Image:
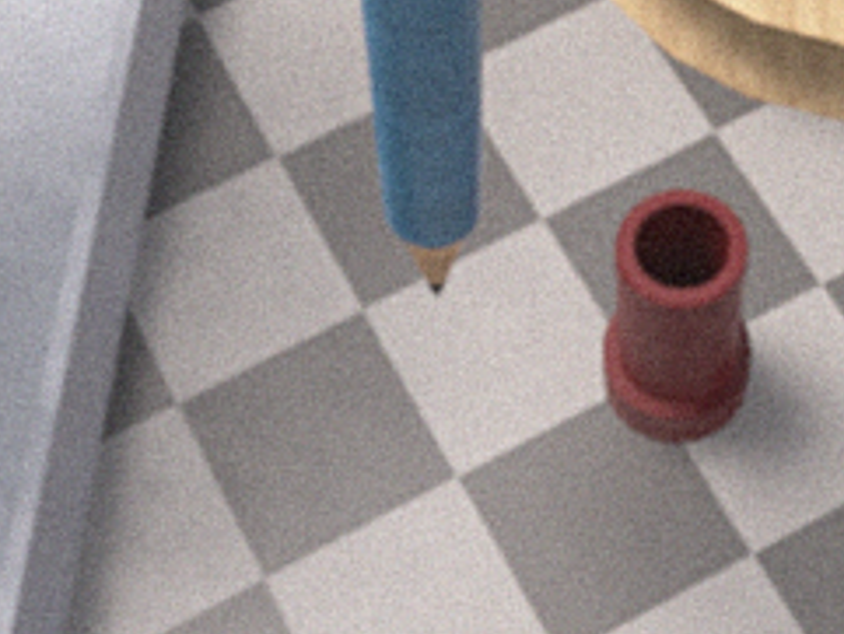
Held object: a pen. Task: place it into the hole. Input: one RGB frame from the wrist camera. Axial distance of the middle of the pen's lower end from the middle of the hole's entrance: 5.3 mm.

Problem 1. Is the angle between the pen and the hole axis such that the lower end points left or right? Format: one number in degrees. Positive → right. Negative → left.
-5
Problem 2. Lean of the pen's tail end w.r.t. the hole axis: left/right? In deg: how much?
5 deg right
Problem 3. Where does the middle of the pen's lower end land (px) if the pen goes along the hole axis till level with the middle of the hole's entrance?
[442, 313]
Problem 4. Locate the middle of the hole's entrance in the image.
[681, 245]
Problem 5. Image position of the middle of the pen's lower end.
[437, 292]
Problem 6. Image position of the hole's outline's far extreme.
[676, 203]
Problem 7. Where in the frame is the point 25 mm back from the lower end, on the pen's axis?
[431, 187]
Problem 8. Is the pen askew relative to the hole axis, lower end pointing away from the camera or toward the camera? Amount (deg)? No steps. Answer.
3 deg away
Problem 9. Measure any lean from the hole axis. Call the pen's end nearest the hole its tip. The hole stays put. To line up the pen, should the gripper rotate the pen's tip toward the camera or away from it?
Rotate the tip 3° toward the camera.
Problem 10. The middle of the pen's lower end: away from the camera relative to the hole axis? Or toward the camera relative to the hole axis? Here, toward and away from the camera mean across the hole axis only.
Toward
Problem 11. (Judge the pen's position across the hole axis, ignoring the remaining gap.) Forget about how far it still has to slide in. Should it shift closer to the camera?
No
